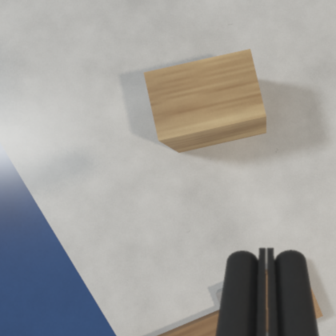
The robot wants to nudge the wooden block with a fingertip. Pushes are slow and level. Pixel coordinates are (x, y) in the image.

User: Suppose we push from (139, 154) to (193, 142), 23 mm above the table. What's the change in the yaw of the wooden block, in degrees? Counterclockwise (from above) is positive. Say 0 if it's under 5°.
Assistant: 19
